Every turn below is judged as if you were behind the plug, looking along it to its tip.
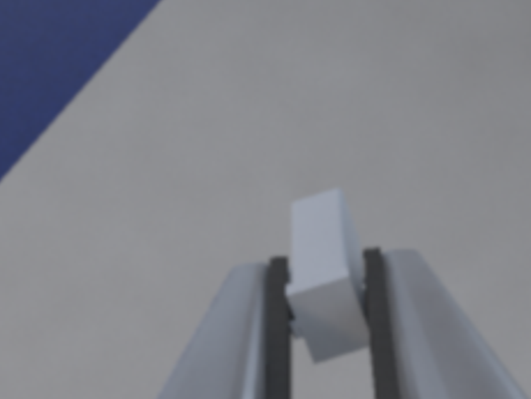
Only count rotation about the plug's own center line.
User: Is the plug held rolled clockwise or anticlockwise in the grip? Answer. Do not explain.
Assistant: Anticlockwise

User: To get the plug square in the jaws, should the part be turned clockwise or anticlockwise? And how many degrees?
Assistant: 15 deg clockwise
